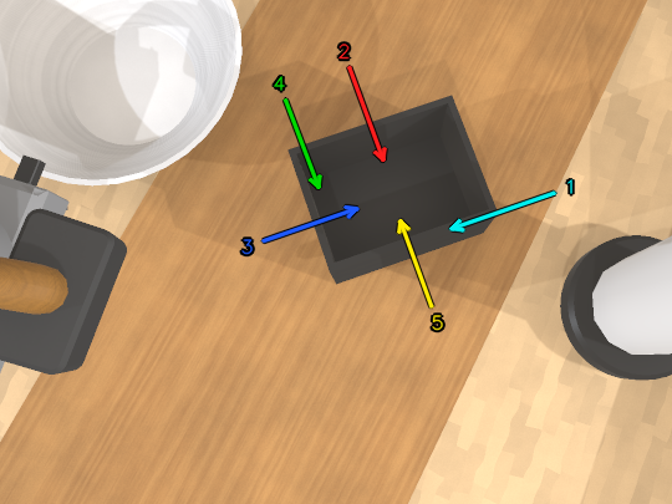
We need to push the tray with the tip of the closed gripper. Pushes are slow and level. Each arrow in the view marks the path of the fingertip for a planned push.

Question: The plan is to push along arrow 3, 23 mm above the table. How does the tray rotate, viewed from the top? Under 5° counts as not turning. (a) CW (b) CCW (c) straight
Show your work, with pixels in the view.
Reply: The push goes from (263, 240) to (356, 208).
In the view, it goes mostly right.
The center of mass is at (391, 196).
The push's line passes through the center of mass.
Pushing right, through the center of mass, slides it with almost no turn.
Answer: c
